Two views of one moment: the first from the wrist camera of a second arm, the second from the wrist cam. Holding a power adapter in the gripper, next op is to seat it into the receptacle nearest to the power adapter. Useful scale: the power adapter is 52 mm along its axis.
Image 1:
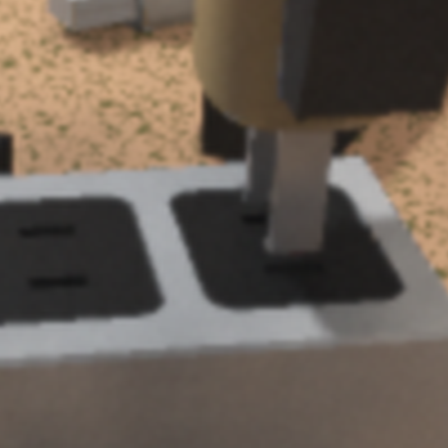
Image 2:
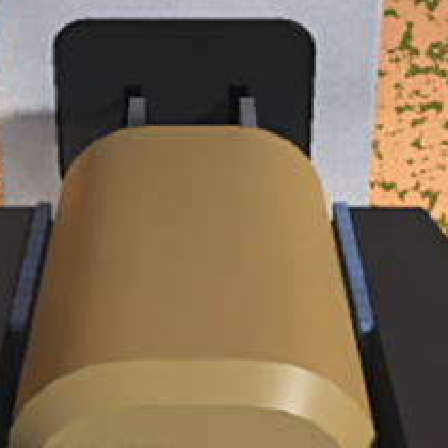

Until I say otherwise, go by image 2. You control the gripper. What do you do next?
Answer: Move the power adapter 0.9 mm to the left. Then slide it straight in.
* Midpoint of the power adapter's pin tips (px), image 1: (280, 226)
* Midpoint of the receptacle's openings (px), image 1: (281, 242)
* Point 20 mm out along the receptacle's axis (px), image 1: (296, 95)
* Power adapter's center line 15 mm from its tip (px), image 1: (291, 117)
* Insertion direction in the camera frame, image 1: [0.02, 0.82, 0.57]
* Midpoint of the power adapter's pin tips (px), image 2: (192, 120)
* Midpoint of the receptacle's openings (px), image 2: (184, 112)
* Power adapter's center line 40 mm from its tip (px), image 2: (192, 383)
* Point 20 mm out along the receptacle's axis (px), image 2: (182, 215)
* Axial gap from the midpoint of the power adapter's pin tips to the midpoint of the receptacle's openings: 1.8 mm
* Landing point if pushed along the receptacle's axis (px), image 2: (192, 112)
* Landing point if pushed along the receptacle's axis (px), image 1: (279, 238)
